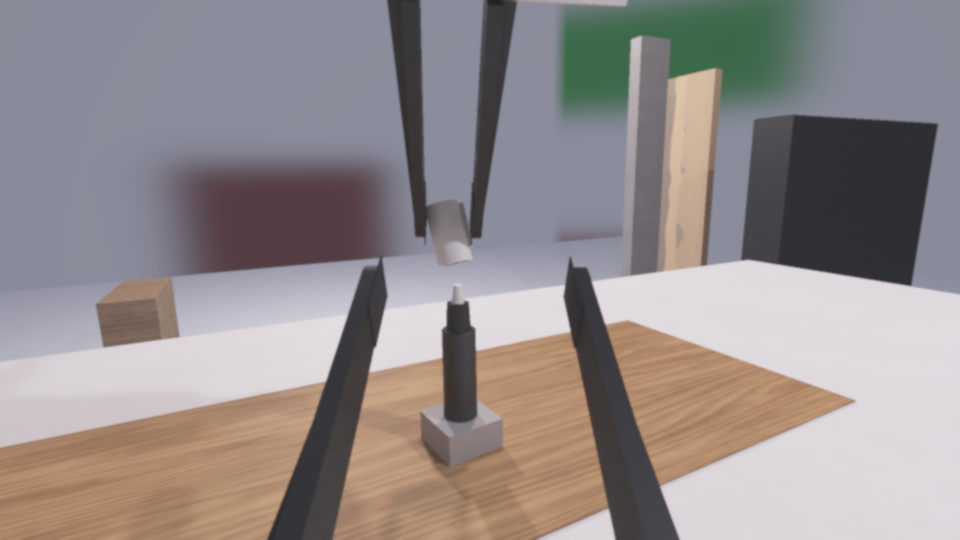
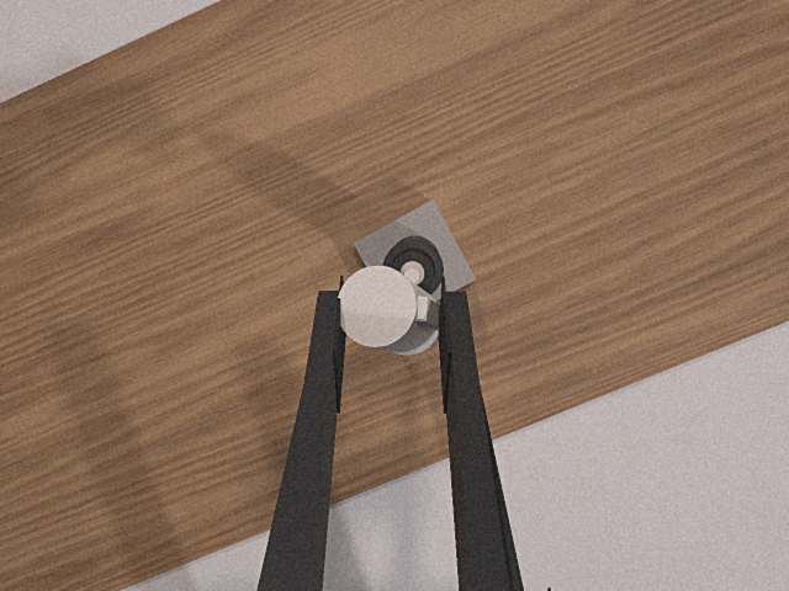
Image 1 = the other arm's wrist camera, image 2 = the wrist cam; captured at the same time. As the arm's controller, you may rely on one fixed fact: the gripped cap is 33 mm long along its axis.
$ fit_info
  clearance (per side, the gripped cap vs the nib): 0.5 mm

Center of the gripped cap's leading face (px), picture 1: [455, 263]
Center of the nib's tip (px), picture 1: [457, 284]
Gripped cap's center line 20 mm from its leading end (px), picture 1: [447, 228]
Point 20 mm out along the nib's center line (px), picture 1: [456, 250]
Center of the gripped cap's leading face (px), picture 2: [407, 320]
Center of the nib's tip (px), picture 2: [411, 276]
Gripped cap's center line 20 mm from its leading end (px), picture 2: [389, 312]
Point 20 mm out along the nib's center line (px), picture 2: [410, 281]
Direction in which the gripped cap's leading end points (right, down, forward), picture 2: [0.24, 0.14, 0.96]
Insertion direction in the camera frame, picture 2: [0.04, -0.10, 0.99]
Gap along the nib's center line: 14.7 mm
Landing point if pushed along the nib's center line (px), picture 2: [408, 314]
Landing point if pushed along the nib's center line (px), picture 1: [456, 289]
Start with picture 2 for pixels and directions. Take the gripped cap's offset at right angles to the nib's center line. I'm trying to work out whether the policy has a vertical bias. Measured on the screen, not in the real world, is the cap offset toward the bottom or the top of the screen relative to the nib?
Bottom
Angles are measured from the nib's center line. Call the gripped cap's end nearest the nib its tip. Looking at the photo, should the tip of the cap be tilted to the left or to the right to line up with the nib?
To the left.
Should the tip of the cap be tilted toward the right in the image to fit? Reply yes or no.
no
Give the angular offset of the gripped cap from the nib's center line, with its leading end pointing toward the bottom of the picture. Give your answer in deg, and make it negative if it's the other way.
14
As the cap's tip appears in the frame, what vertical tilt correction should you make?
Tip tilted up
